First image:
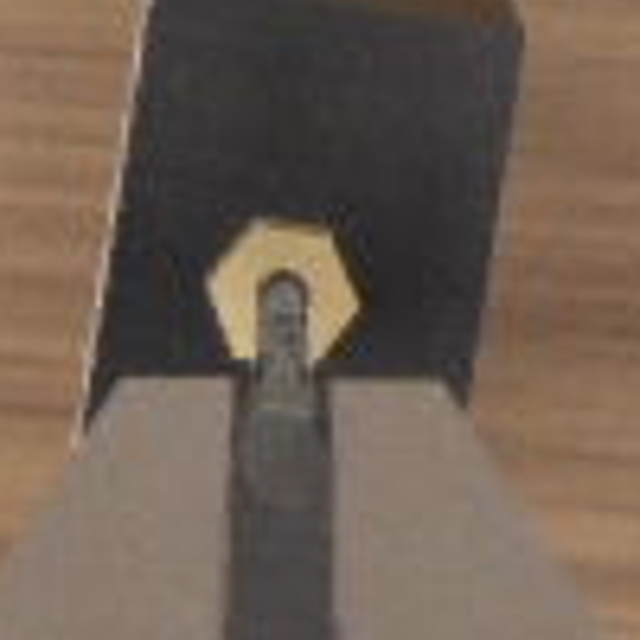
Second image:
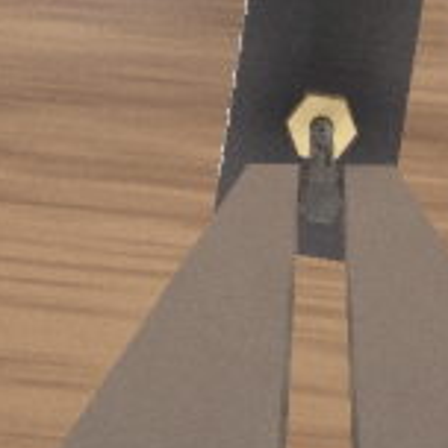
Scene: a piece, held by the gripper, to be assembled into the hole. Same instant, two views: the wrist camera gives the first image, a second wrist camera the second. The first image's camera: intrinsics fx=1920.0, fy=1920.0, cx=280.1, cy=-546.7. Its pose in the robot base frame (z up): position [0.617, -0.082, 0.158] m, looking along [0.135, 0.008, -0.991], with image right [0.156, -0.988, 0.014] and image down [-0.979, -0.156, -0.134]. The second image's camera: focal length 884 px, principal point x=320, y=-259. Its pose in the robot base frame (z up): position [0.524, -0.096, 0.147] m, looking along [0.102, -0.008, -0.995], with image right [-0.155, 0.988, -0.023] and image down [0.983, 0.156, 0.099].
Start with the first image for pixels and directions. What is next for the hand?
It's lined up and straight, so slide it straight in.
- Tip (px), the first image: x=282, y=306
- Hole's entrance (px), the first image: x=282, y=297
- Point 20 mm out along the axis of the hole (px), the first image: x=280, y=473
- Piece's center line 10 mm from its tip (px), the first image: x=281, y=387
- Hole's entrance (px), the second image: x=321, y=128
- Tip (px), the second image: x=321, y=132
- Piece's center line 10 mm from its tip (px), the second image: x=321, y=169
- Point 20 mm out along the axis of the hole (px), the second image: x=321, y=209
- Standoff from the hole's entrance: 1.2 mm
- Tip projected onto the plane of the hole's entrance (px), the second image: x=321, y=128
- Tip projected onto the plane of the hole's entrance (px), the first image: x=282, y=297
